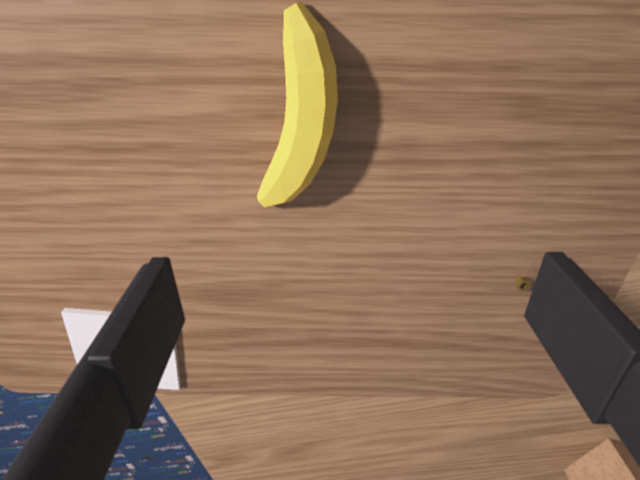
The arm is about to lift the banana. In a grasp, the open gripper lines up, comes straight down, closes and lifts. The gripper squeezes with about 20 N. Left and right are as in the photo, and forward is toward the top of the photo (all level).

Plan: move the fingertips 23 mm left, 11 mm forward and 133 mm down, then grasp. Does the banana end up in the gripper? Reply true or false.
true

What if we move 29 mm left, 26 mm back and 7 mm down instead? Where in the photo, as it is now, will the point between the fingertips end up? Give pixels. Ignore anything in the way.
(270, 333)

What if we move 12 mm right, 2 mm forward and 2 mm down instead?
(394, 277)

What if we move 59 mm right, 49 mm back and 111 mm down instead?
(433, 236)

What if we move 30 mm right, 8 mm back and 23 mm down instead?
(429, 264)
